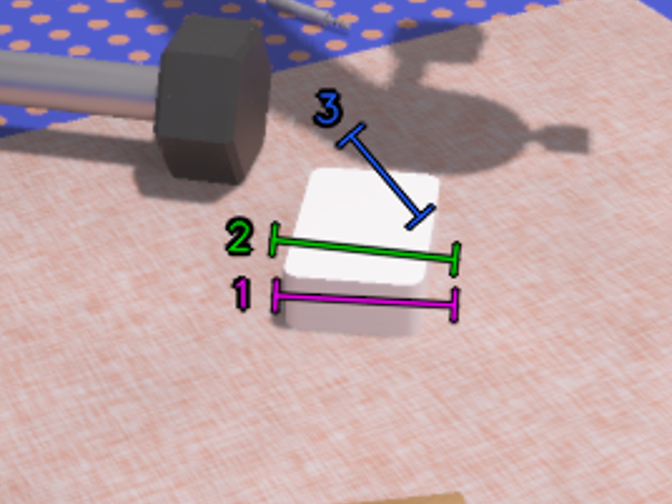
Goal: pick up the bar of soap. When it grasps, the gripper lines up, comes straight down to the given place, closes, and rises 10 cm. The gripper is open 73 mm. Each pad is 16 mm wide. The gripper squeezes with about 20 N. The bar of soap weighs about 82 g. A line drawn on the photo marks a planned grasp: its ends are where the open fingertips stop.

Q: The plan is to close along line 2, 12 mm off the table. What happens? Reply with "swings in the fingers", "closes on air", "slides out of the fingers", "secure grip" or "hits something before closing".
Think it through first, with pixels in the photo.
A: Open fingertips: (273, 239) and (455, 259)
Way in: clear.
The fingers overlap it by 12 mm from their tips.
Width at the pads: 53 mm
Once gripped, the pads press on it head-on.
Weight: about 82 g
Center of mass: (364, 249), 0 mm horizontally from the middle of where it's gripped
The pads can hold that.
Answer: secure grip
